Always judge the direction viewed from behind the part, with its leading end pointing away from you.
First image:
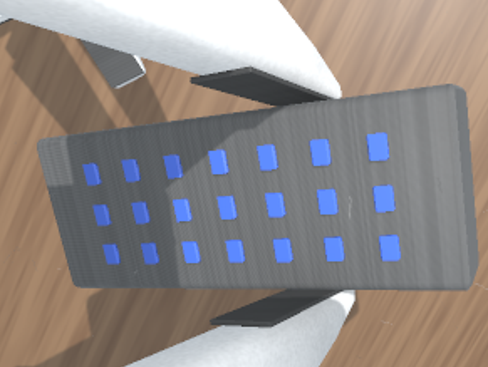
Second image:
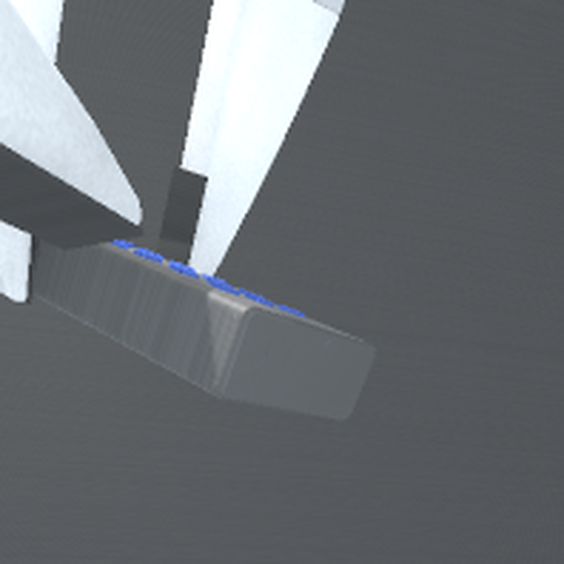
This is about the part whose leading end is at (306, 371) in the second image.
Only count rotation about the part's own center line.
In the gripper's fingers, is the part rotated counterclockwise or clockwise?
counterclockwise
